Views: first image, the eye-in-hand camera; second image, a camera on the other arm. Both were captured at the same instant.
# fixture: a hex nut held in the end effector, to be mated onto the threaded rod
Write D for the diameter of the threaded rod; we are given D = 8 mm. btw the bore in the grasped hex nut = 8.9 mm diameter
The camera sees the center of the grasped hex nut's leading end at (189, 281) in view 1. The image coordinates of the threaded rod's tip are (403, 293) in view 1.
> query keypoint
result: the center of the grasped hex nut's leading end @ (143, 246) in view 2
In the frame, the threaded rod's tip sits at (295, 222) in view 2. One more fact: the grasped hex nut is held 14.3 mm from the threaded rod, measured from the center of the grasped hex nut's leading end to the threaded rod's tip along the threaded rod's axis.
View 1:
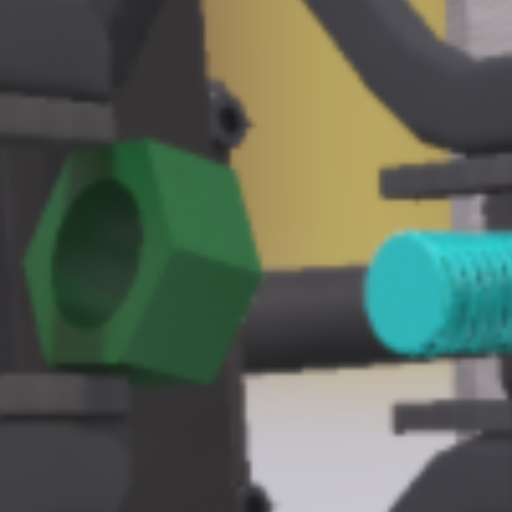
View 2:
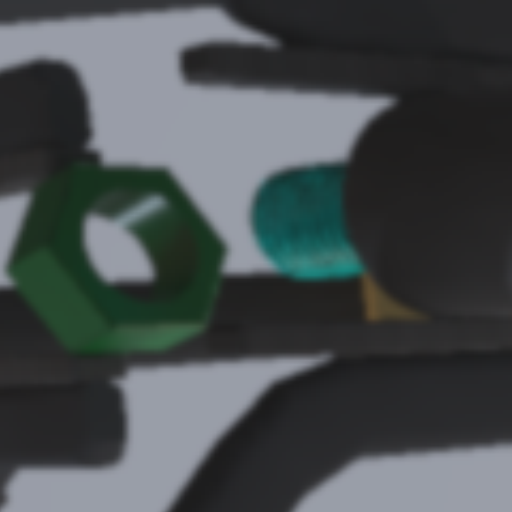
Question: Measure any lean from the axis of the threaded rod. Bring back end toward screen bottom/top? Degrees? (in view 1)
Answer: Toward screen bottom, 13.1°

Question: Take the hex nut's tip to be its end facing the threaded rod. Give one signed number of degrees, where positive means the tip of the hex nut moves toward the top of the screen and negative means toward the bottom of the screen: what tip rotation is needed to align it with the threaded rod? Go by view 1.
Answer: 13.1
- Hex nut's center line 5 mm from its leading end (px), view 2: (110, 264)
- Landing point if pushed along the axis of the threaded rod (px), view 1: (365, 281)

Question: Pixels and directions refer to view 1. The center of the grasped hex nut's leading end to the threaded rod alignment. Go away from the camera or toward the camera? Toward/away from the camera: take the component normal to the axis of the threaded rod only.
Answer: Toward

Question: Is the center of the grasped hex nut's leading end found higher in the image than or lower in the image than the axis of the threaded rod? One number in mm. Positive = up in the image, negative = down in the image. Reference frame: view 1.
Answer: 1

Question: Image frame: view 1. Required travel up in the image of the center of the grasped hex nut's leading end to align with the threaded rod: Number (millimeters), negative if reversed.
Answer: -1
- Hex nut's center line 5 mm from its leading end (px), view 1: (121, 261)
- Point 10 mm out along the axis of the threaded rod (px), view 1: (282, 294)
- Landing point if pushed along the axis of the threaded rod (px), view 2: (253, 235)
